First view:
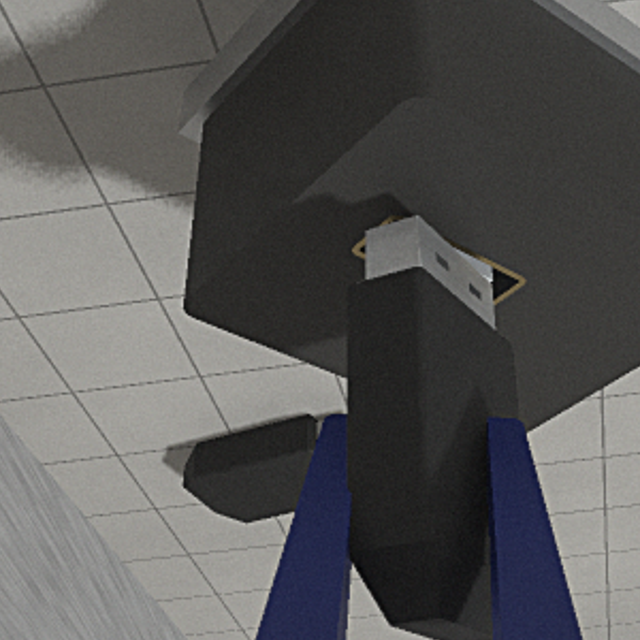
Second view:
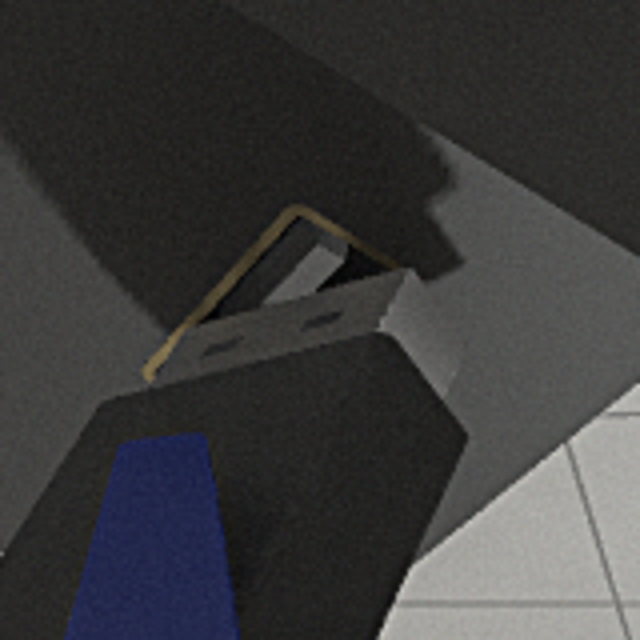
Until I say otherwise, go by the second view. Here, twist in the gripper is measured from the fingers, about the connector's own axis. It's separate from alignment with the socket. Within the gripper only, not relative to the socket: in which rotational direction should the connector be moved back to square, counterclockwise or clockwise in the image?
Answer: Clockwise
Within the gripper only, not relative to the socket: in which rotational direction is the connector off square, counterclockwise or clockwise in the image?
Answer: Counterclockwise
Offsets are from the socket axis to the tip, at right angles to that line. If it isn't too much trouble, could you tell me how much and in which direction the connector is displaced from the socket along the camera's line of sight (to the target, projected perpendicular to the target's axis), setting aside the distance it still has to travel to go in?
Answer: 2.9 mm toward the camera
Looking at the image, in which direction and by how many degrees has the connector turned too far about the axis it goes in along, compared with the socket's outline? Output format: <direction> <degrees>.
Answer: clockwise 22
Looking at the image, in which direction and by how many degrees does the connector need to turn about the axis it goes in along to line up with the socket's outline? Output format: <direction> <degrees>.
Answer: counterclockwise 22
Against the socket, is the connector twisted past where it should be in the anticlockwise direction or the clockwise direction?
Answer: clockwise
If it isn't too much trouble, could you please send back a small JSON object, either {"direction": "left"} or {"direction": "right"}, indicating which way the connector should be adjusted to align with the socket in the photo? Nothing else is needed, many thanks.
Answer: {"direction": "left"}
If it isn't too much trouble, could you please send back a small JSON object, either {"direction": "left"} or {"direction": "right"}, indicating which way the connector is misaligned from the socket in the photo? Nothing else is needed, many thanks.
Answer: {"direction": "right"}
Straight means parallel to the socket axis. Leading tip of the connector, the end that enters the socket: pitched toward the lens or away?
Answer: Toward the lens
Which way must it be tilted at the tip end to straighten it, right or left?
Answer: left
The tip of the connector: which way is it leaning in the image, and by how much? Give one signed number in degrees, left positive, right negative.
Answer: -10°
